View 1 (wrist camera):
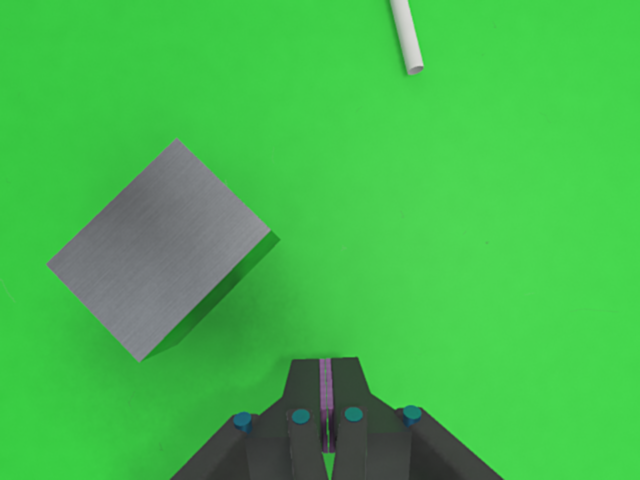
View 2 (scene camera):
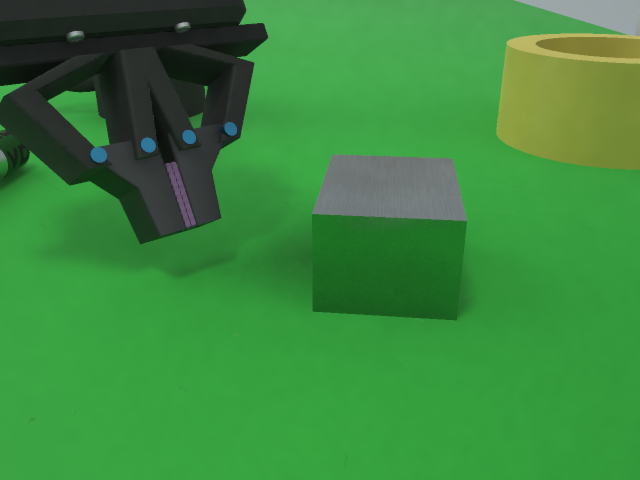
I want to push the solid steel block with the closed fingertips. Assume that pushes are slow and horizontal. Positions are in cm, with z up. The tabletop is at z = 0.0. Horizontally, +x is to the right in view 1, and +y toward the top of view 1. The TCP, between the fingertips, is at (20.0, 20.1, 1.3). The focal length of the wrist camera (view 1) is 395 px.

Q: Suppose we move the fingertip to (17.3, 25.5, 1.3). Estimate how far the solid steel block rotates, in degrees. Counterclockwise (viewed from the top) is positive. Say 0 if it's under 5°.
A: 17

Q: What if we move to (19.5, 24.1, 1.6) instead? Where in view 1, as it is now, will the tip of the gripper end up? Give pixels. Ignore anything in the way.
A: (311, 256)

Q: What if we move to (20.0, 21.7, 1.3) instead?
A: (325, 329)

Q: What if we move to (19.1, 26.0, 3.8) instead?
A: (296, 184)
